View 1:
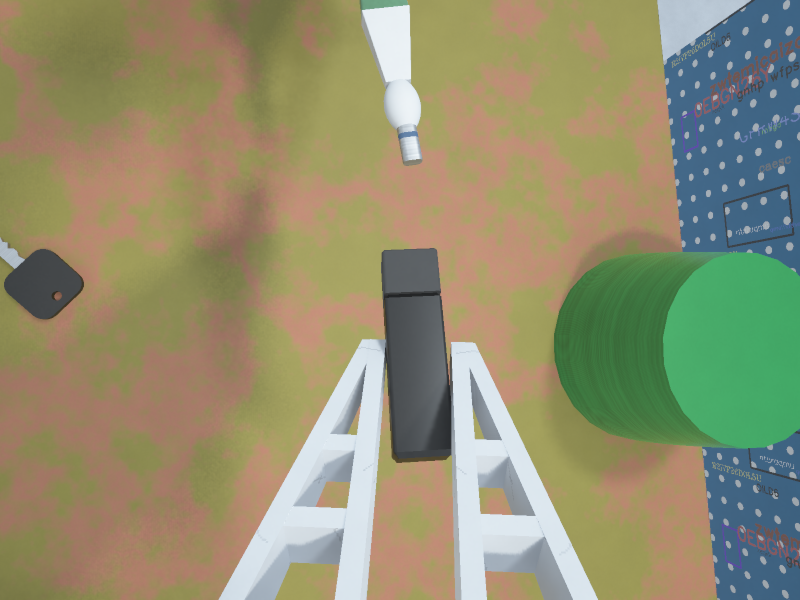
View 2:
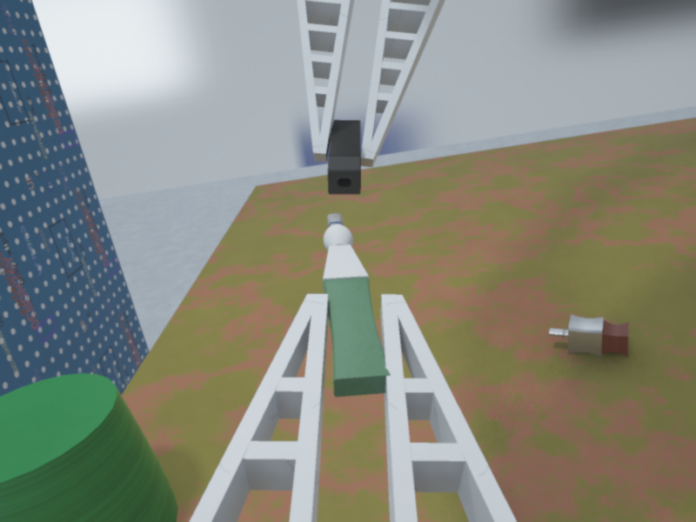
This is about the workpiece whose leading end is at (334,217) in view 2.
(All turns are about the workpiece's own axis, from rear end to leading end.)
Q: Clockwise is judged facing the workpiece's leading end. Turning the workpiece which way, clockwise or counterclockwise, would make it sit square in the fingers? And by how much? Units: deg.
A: 0°
